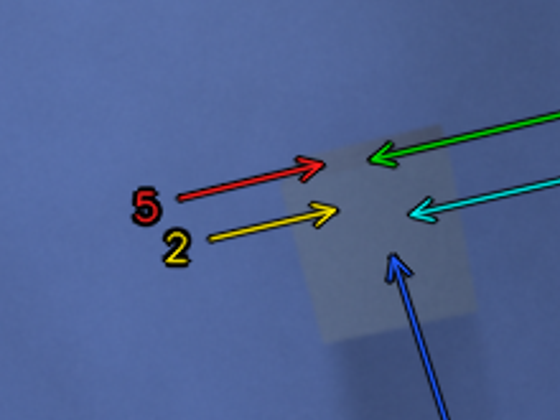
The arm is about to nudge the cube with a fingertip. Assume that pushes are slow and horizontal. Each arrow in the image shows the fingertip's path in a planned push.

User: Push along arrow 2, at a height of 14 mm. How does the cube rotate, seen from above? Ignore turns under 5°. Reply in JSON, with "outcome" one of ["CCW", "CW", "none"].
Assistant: {"outcome": "CW"}
